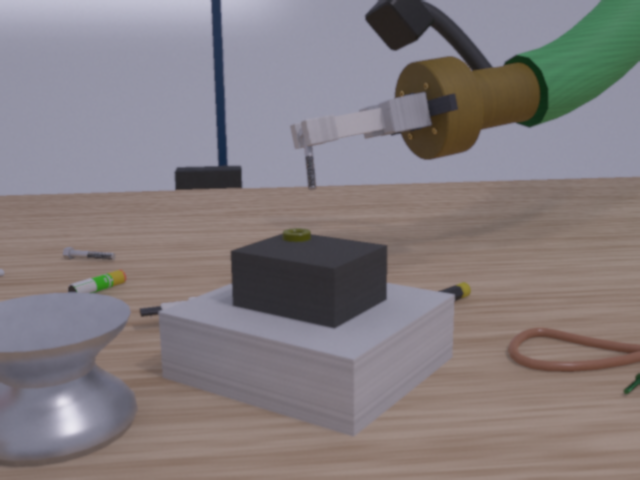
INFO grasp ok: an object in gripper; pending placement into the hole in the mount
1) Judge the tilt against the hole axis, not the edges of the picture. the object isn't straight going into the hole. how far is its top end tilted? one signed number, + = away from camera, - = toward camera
+32°
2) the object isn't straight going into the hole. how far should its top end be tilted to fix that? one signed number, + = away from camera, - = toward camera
-32°
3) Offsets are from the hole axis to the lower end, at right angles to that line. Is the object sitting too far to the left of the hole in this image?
No
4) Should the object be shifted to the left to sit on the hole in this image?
Yes
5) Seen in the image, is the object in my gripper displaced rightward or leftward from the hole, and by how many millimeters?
Rightward, 9.8 mm
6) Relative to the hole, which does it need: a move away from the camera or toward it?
toward
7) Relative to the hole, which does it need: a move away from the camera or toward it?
toward
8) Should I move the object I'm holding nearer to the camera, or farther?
I should move it nearer.
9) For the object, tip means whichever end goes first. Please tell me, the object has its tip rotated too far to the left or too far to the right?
Too far to the right.
